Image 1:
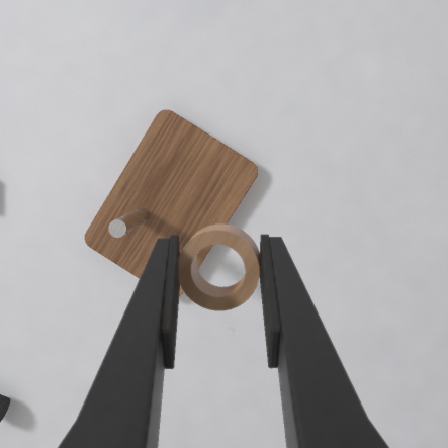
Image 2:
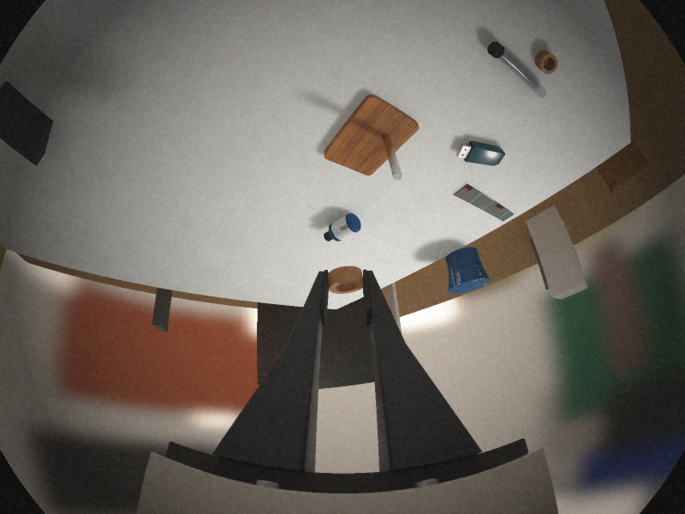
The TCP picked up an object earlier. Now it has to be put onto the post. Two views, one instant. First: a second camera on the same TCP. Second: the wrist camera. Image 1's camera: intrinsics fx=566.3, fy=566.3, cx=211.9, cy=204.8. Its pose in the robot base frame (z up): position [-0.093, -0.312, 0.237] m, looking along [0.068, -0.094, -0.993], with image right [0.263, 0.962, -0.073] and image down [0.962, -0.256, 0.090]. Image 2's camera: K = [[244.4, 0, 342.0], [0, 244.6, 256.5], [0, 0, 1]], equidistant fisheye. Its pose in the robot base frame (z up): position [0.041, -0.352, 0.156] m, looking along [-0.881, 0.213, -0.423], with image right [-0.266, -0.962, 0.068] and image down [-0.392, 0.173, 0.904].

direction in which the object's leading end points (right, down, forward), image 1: [0.13, -0.14, 0.98]
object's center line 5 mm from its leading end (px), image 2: [345, 282]
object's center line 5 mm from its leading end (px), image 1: [219, 267]
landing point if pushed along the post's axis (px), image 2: [337, 179]
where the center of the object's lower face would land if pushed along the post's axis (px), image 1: [232, 226]
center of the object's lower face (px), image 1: [222, 262]

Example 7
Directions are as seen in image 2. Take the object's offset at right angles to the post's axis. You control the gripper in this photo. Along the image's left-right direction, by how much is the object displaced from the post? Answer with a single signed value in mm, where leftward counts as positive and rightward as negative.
+39 mm

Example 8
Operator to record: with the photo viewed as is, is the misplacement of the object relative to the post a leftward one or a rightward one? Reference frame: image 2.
Leftward
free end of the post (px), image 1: [117, 228]
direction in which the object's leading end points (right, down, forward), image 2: [-0.13, -0.87, 0.47]
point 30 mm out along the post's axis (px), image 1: [92, 242]
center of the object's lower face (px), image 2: [344, 273]
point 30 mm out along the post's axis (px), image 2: [407, 214]
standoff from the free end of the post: 64 mm
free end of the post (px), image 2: [397, 176]

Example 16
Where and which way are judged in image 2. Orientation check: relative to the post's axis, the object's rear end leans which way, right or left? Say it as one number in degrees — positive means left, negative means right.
-4
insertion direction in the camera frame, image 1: [0.07, -0.09, 0.99]

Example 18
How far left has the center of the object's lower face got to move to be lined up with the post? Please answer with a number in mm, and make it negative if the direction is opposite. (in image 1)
+39

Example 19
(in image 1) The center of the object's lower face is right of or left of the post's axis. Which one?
right

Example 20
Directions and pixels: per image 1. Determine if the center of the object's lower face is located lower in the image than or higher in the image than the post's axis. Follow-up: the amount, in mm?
1 mm higher

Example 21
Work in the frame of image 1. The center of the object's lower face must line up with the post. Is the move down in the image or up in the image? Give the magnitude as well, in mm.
1 mm down

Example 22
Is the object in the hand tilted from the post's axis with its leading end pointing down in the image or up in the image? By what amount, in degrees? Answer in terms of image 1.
3° up

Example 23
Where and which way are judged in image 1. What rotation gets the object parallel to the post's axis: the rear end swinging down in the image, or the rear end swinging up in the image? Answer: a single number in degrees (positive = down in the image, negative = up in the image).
-3
